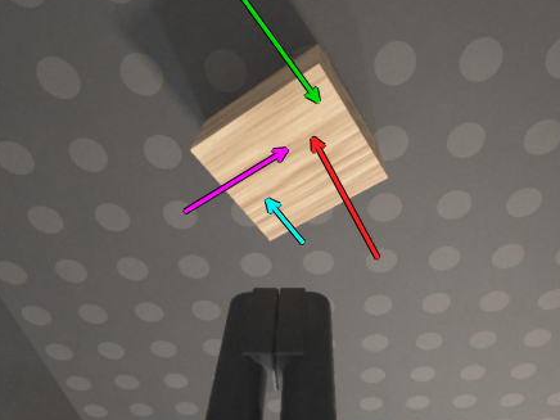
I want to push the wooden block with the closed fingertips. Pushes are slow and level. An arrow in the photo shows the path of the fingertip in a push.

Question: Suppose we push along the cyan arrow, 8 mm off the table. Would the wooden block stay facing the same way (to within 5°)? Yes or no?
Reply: No
